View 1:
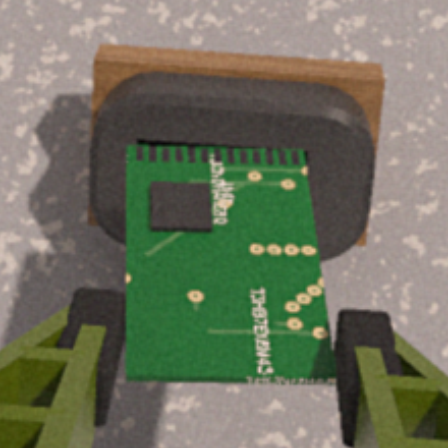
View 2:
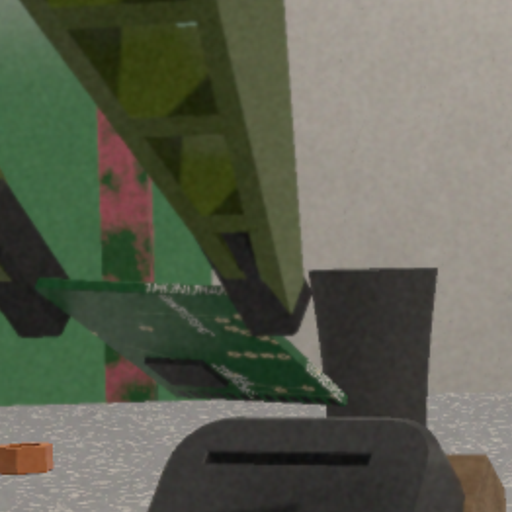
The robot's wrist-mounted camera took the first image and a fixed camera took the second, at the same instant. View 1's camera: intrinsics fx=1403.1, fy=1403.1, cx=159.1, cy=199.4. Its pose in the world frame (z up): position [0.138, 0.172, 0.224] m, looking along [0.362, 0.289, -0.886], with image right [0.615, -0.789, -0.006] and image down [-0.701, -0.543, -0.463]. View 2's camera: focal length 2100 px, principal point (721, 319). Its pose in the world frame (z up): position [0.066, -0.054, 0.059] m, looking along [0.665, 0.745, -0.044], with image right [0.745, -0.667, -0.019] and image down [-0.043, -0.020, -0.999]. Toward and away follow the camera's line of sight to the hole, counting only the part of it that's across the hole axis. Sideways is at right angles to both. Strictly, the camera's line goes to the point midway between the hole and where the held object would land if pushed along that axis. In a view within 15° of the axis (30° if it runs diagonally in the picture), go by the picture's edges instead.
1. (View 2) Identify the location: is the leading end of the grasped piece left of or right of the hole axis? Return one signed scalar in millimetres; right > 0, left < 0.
2
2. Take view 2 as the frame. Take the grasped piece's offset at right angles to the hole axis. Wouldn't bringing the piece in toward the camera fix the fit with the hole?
Yes
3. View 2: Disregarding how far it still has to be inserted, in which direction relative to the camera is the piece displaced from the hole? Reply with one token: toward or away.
away
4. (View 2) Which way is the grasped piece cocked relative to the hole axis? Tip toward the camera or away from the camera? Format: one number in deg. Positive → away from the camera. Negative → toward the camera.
17
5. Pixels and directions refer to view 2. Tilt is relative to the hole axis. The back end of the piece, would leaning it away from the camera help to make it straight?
Yes
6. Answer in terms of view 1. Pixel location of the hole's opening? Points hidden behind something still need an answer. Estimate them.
(221, 152)
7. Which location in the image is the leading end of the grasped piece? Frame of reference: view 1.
(214, 151)
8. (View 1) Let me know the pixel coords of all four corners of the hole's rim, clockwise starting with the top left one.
(136, 139), (307, 152), (306, 164), (135, 152)
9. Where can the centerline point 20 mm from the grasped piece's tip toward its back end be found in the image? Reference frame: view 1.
(221, 236)
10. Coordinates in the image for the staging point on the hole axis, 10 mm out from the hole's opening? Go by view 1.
(219, 174)
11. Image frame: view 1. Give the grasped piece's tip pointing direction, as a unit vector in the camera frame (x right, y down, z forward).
[-0.01, -0.64, 0.77]
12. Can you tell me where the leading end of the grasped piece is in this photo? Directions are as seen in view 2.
(262, 397)
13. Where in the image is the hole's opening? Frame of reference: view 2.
(286, 458)
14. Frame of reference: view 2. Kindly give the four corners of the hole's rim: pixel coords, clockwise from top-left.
(207, 451), (370, 453), (367, 465), (203, 463)
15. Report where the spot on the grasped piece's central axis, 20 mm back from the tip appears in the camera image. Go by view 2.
(212, 355)
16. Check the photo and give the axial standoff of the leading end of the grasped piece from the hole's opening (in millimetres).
11
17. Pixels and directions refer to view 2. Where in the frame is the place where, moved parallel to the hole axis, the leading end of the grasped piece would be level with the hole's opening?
(288, 437)
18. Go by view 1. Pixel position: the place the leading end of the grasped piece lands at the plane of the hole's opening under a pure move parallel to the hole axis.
(217, 128)
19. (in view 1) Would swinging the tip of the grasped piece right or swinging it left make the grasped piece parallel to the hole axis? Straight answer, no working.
right
